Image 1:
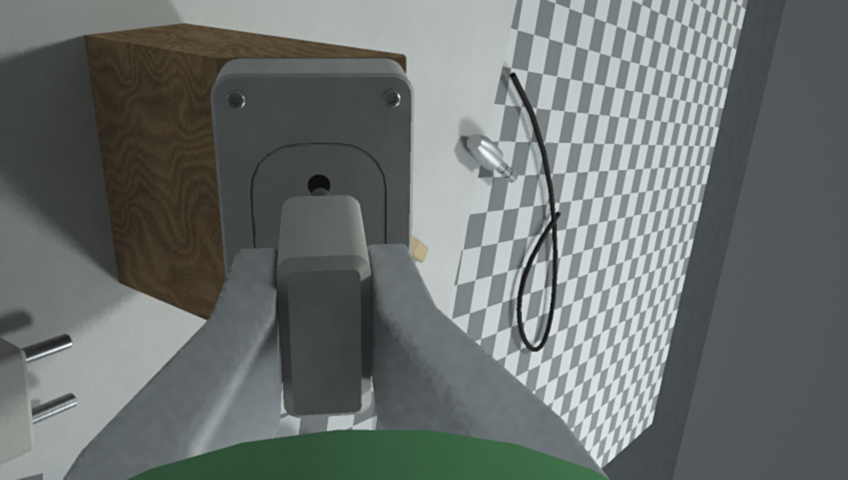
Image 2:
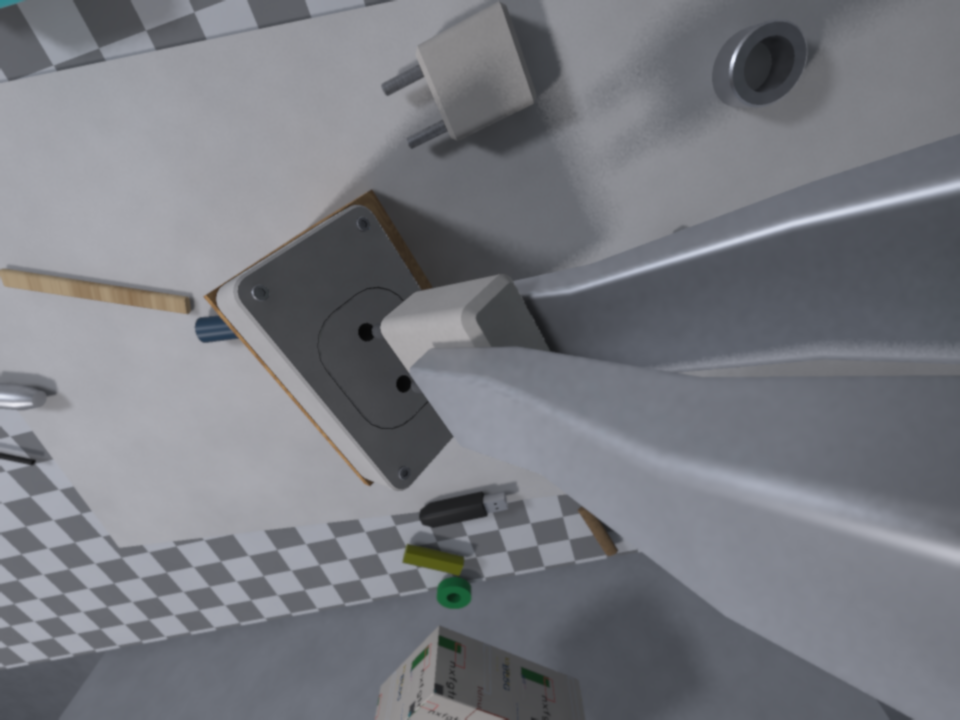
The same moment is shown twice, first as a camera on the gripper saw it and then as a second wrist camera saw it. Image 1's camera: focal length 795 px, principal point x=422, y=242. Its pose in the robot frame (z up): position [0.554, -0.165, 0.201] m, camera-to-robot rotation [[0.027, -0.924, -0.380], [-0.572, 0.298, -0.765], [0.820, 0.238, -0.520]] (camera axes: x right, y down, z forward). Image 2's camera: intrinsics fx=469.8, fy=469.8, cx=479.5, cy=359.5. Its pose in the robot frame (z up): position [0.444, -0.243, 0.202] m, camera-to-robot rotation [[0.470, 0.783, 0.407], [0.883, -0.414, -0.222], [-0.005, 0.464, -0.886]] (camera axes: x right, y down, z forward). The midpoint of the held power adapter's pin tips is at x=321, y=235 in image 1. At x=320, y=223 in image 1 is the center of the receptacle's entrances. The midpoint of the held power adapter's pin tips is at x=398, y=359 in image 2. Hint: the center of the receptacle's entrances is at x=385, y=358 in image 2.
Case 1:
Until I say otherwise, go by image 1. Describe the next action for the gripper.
It's lined up and straight, so push it straight in.

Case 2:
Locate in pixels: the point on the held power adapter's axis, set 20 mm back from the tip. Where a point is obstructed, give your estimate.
x=323, y=272

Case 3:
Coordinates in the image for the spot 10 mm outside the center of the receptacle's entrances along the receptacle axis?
x=320, y=239

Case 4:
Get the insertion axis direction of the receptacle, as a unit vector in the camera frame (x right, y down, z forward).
[-0.13, -0.39, 0.91]

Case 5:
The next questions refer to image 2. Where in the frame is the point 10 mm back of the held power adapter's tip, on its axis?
x=418, y=358

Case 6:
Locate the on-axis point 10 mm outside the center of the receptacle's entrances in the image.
x=403, y=358

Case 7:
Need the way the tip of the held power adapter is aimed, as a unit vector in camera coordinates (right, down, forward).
[-0.64, 0.00, 0.77]

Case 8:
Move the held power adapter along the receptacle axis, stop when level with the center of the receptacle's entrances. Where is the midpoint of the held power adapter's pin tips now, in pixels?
x=385, y=359

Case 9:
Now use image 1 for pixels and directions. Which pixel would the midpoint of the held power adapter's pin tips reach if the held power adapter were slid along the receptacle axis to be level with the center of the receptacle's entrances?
x=321, y=223
